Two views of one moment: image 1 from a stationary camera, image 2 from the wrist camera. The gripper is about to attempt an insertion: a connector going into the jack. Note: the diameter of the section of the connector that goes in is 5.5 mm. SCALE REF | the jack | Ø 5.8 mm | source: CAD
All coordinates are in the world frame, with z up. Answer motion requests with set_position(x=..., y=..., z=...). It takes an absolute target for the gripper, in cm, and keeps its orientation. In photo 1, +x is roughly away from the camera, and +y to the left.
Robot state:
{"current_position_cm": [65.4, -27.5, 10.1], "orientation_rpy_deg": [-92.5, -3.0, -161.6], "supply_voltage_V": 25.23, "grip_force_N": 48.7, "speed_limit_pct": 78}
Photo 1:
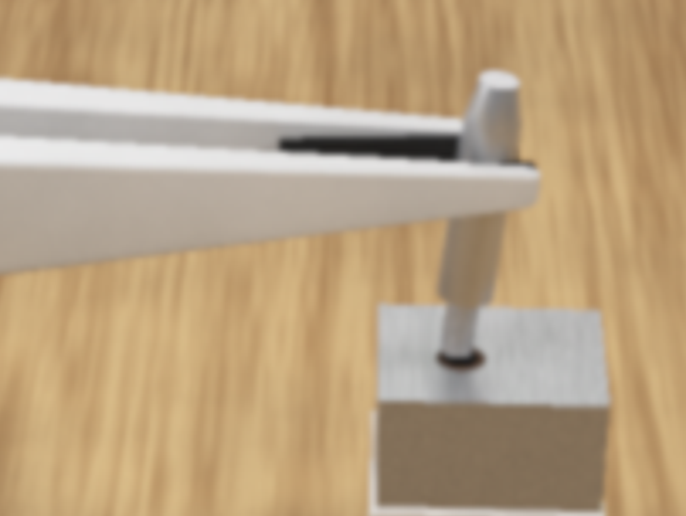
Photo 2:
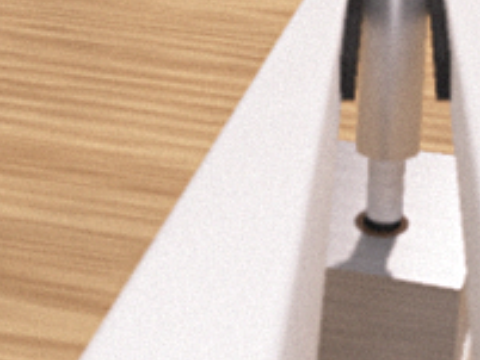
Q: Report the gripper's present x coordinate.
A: 65.4

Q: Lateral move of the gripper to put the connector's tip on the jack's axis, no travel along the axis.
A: set_position(x=65.5, y=-27.6, z=10.1)

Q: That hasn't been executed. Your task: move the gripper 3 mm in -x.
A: set_position(x=65.1, y=-27.5, z=10.1)
